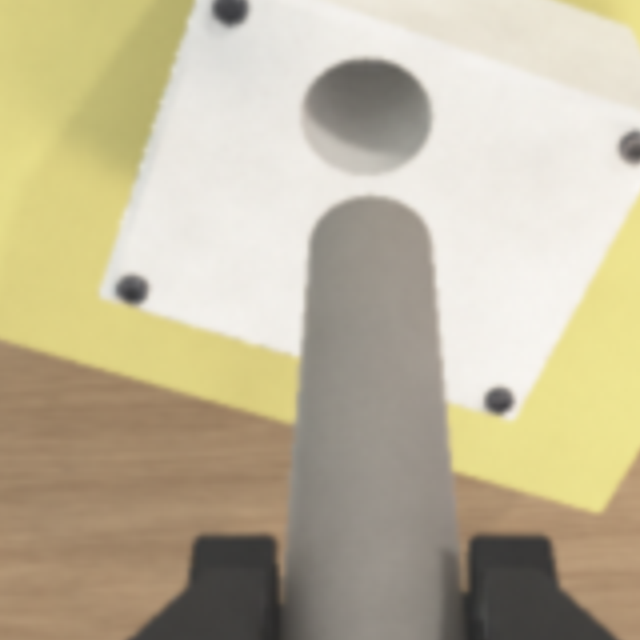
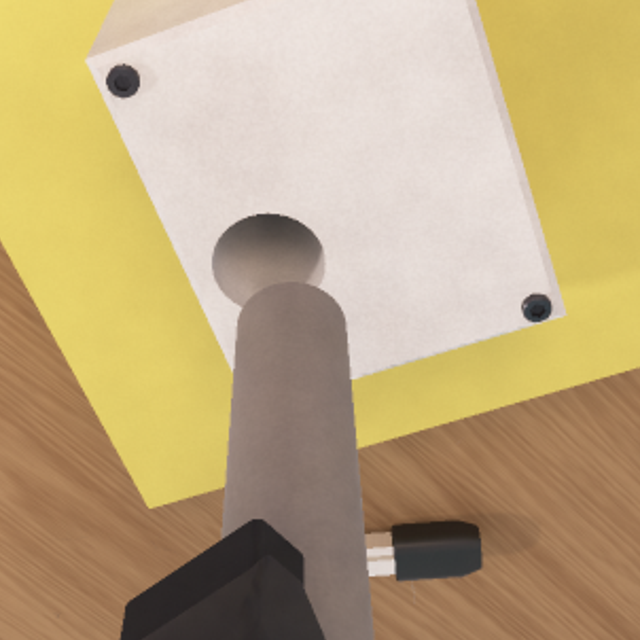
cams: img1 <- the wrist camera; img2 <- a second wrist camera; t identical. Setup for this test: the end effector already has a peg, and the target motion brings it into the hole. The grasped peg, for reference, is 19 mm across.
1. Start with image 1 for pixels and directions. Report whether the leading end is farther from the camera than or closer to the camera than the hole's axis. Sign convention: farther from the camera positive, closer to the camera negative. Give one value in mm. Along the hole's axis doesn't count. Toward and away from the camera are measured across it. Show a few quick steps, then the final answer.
Image 1: leading end at (370, 249), hole at (366, 118)
Image 2: leading end at (291, 329), hole at (268, 264)
Let g be the gap along the axis, d the offset away from image 1's camera, and s the offset to the right in image 1
s ≈ 0.6 mm
In image 1 it looks 19.7 mm out along the axis: 0.45 g + 0.89 d = 19.7
In image 2 it looks 11.1 mm out along the axis: 0.49 g - 0.59 d - 0.64 s = 11.1
Solving: g = 31.1 mm, d = 6.4 mm
Final answer: 6.4

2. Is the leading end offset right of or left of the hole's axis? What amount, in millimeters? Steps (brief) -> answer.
Leading end at (370, 249), hole at (366, 118)
Gap along the axis ≈ 31.4 mm
Pushed straight in, it lands at (370, 151)
Its miss has a component of 3.4 px right
Scale that way ≈ 5.84 px/mm
Offset = 3.4 / 5.84 = 0.6 mm
Final answer: Right, 0.6 mm
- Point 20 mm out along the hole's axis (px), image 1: (366, 175)
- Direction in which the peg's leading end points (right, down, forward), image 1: [0.00, -0.48, 0.88]
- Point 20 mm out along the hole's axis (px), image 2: (267, 317)
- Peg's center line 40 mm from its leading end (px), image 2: (292, 482)
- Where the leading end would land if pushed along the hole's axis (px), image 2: (291, 244)

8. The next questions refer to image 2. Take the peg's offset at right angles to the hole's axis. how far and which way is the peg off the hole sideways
4.4 mm right
